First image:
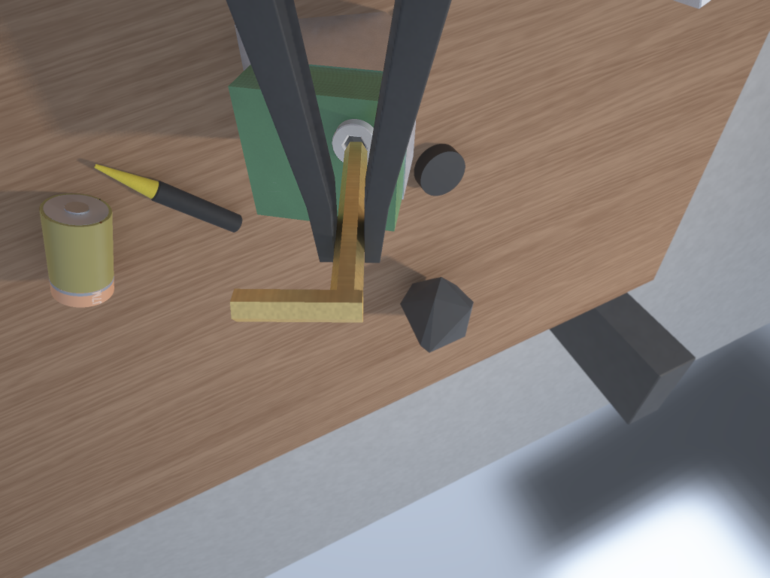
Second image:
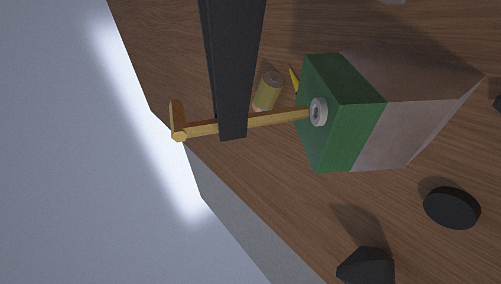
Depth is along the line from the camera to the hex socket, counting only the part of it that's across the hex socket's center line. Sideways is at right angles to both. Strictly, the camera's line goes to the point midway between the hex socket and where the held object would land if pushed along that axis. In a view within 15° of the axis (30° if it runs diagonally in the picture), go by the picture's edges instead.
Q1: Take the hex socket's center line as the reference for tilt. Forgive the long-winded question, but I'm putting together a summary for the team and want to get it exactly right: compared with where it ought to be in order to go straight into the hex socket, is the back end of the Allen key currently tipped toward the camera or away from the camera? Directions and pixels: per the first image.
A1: Toward
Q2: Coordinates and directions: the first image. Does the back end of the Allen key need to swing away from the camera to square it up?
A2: Yes
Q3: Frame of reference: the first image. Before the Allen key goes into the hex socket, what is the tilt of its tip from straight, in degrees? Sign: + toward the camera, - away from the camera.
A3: -4°
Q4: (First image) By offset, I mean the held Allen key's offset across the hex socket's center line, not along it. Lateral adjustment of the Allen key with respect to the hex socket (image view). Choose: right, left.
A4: Left
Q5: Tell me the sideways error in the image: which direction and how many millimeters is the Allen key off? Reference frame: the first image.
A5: Right, 1 mm
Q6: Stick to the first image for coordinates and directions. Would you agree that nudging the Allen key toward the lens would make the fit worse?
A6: Yes
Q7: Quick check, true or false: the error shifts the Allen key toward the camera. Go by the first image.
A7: True
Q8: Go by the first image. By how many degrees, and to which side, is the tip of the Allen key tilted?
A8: 9° to the left
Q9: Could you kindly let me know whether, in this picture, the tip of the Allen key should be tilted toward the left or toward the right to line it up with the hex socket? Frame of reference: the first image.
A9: The tip should be tilted toward the right.
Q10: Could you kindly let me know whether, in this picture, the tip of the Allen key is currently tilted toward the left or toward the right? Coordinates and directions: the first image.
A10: The tip is tilted toward the left.
